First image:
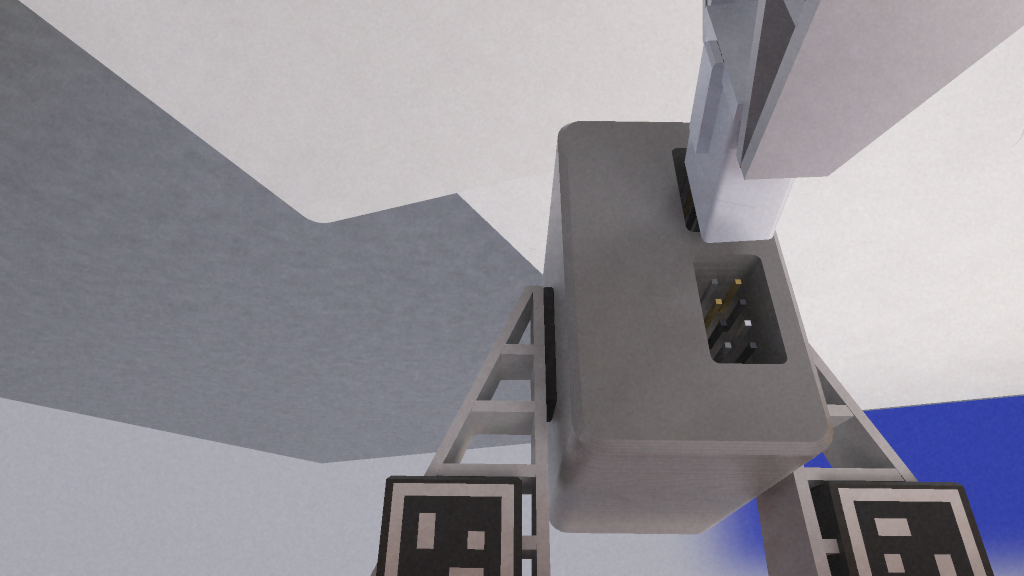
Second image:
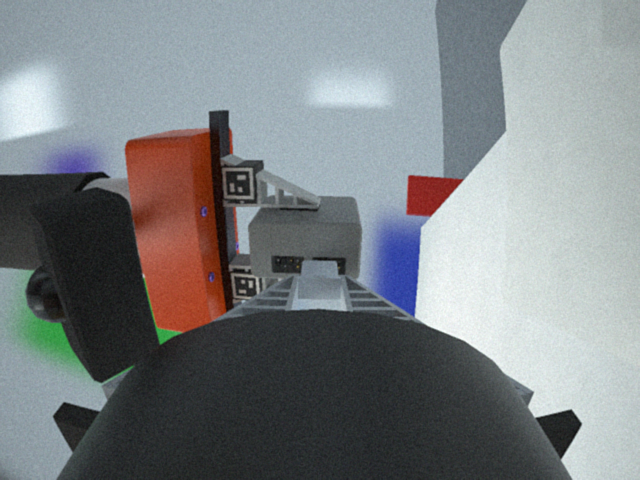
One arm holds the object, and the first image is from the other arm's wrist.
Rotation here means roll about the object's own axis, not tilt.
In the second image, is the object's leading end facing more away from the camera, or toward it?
Away
